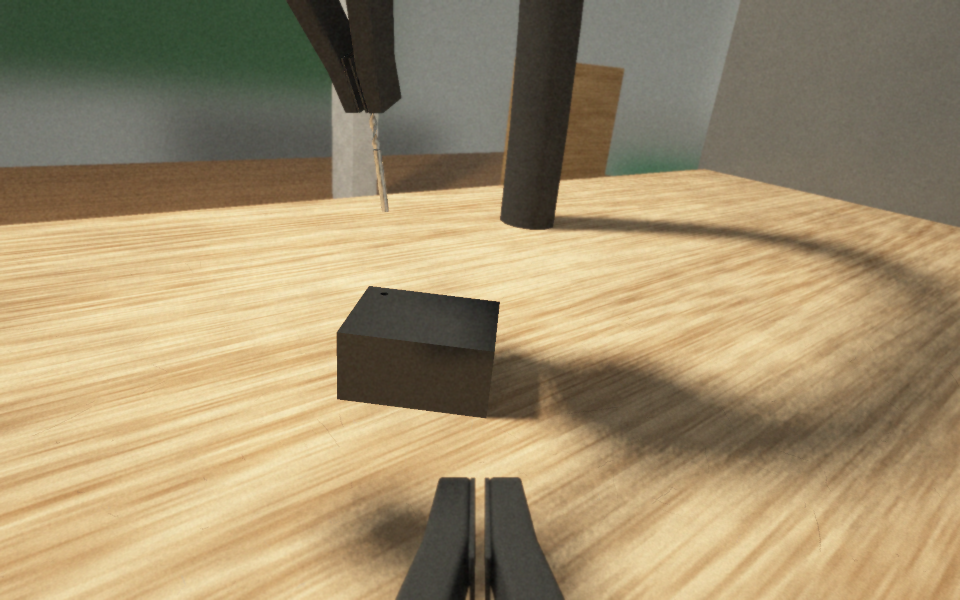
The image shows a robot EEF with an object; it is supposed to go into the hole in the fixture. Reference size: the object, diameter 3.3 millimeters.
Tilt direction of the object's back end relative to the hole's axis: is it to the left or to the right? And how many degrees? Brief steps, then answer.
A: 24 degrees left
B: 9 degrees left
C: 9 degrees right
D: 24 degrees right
Leading end at (385, 211)
30 mm back along its center line: (375, 141)
If it were straight, that would be at (387, 141)
The difference has a component of 11.9 px to the left
At about 2.47 px/mm, that's 11.9 / 2.47 = 4.8 mm
Its back end leans asin(4.8 / 30) = 9° that way, so its leading end points to the right
Answer: B
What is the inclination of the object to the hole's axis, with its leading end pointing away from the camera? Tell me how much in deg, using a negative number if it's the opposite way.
2
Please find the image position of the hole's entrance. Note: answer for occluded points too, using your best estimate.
(384, 293)
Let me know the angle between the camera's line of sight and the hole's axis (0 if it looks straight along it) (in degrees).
66 degrees
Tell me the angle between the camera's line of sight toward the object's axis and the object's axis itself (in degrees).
73 degrees
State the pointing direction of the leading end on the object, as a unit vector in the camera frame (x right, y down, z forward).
[0.06, 0.89, 0.46]
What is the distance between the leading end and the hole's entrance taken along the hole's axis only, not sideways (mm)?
39.4 mm
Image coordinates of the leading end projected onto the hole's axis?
(387, 211)
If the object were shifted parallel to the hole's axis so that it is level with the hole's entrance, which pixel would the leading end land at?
(383, 294)
